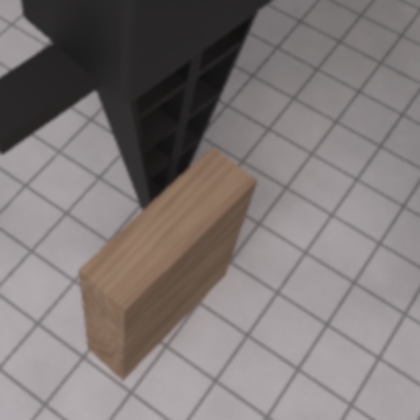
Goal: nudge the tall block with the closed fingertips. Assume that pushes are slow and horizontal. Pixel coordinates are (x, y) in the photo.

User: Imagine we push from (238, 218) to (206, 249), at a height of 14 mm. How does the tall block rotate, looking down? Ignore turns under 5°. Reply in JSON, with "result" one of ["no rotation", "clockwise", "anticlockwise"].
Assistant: {"result": "no rotation"}
